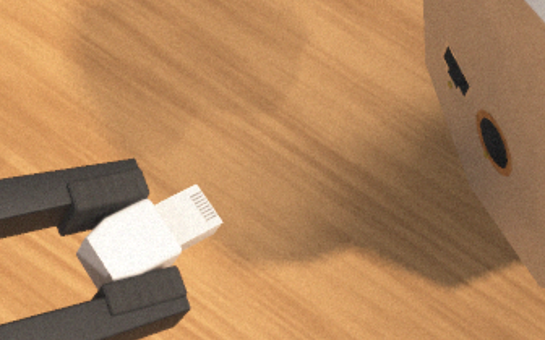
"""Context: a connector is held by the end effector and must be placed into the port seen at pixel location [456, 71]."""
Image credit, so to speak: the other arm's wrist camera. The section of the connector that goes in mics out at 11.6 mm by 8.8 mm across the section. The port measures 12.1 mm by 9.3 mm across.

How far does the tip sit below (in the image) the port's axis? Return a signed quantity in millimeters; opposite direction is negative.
+10.3
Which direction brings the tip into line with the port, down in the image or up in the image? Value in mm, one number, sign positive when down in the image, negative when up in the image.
-10.3
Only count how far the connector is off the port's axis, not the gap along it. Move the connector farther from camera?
No
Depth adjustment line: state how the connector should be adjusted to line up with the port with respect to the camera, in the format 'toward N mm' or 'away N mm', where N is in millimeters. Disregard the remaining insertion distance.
toward 6.0 mm
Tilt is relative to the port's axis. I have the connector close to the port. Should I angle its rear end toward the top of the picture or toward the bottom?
Top
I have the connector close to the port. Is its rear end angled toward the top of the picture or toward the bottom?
Bottom
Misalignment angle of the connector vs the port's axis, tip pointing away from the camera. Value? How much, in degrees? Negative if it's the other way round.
+26
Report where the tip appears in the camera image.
[205, 208]
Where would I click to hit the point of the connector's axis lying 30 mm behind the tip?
[107, 260]
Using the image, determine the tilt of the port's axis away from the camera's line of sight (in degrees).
71°
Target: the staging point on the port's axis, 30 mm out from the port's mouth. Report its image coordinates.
[347, 111]
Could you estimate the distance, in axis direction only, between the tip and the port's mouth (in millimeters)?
71.0 mm
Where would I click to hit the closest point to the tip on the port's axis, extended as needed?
[193, 168]
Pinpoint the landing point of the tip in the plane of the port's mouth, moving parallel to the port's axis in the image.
[464, 111]
